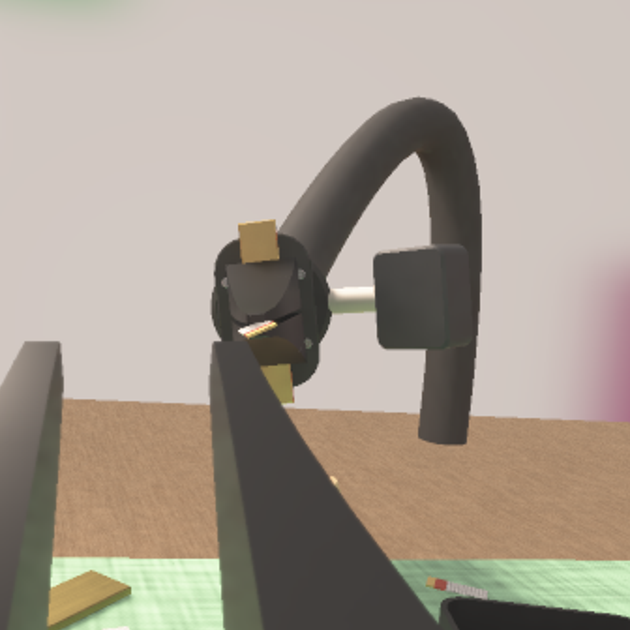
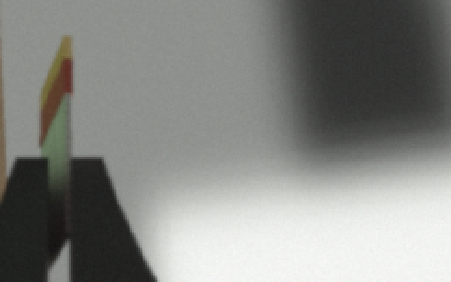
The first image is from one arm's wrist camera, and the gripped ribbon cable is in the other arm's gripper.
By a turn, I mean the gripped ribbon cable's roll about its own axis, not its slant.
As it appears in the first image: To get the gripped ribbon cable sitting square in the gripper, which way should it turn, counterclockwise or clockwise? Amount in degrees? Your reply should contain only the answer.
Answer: clockwise, 16°

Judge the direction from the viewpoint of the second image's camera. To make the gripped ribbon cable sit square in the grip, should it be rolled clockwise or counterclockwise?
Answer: counterclockwise

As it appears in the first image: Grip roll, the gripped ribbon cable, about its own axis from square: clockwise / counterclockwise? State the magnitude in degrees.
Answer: counterclockwise, 16°
